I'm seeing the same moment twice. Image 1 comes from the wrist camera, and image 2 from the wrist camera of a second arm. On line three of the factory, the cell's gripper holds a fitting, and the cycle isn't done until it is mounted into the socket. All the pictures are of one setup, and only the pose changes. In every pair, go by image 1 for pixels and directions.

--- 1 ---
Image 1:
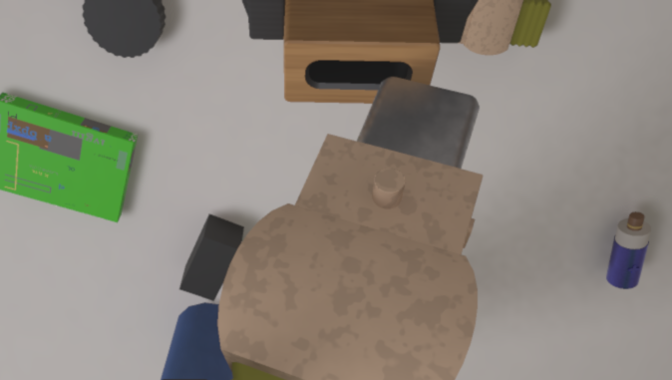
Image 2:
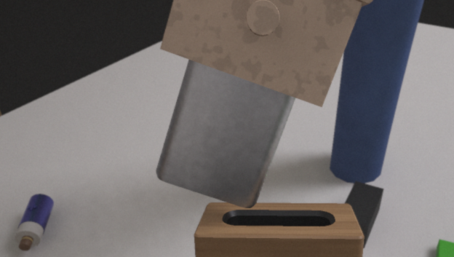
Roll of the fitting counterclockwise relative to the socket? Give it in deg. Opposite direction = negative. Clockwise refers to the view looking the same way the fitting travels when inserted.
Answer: 3
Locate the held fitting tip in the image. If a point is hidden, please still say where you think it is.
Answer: [429, 95]
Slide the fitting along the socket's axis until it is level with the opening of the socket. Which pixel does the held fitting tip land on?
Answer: [426, 75]

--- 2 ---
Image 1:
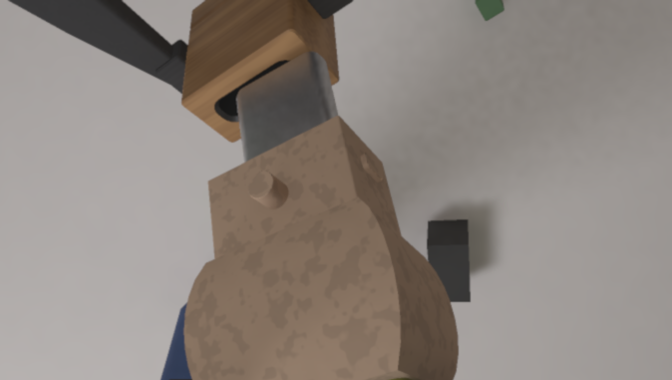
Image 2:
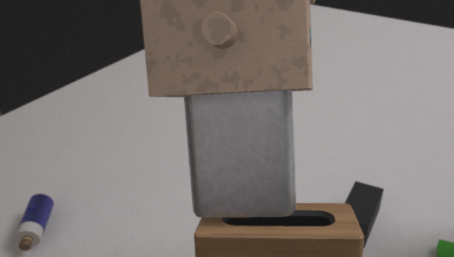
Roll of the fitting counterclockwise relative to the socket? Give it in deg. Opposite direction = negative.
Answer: -6
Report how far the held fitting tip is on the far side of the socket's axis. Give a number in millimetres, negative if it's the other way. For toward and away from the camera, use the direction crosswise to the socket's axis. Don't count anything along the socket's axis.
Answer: -5.6
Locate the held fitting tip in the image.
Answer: [279, 79]
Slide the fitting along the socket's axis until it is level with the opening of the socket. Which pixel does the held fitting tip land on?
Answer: [279, 74]

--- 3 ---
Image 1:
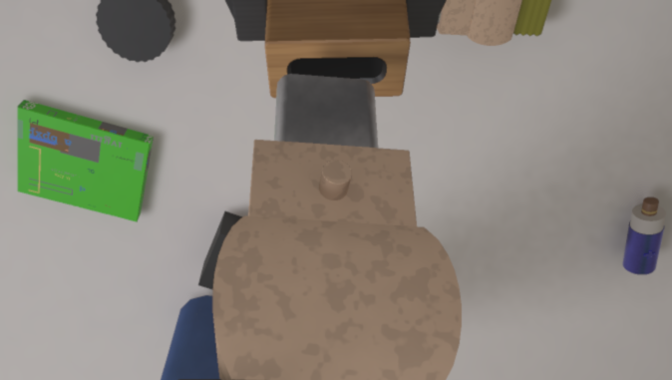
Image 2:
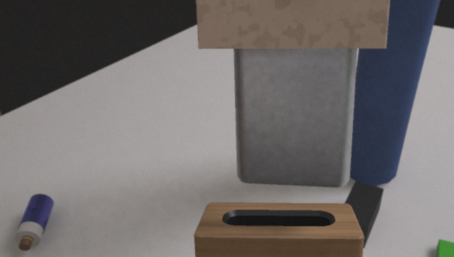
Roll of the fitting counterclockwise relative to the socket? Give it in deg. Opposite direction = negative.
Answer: -7
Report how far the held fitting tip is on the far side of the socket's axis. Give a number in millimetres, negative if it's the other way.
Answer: -5.0
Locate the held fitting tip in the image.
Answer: [325, 87]
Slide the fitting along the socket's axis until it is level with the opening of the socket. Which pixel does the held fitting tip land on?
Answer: [325, 55]

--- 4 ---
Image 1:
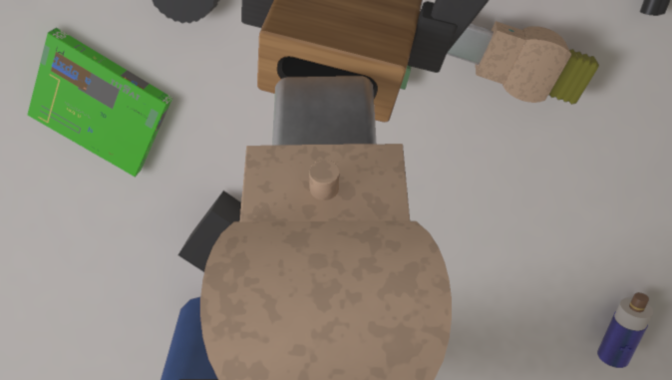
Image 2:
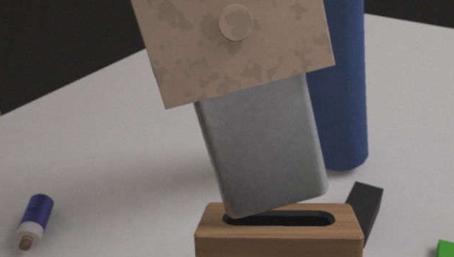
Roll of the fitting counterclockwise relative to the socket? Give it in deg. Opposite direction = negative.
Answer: 8
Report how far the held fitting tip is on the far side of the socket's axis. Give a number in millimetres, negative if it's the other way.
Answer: -1.9
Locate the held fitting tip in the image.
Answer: [323, 87]
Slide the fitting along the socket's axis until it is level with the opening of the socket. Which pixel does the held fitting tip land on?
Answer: [328, 74]

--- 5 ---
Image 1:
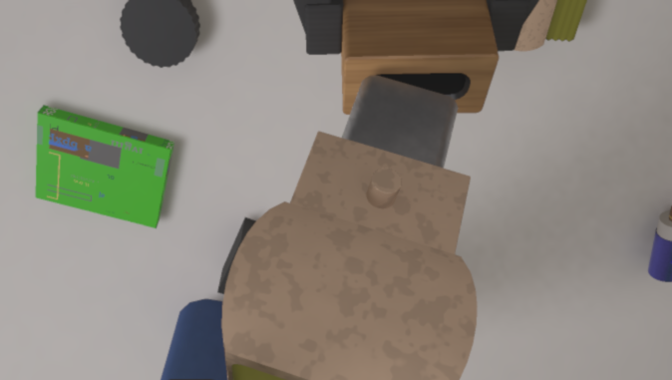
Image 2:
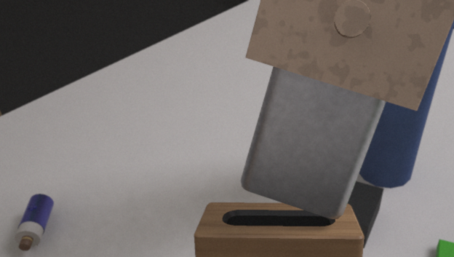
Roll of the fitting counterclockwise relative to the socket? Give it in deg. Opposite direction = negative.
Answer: -7
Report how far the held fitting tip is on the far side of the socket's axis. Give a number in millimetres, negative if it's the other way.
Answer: -3.2
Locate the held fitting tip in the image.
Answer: [409, 95]
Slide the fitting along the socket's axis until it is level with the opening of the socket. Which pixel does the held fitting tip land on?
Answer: [407, 79]
